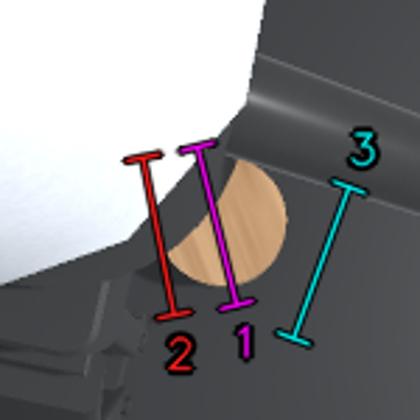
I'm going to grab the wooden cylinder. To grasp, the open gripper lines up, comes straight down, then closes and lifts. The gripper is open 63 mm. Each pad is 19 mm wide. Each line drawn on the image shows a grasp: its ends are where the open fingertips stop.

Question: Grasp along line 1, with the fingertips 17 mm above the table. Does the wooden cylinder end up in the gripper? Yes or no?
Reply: Yes
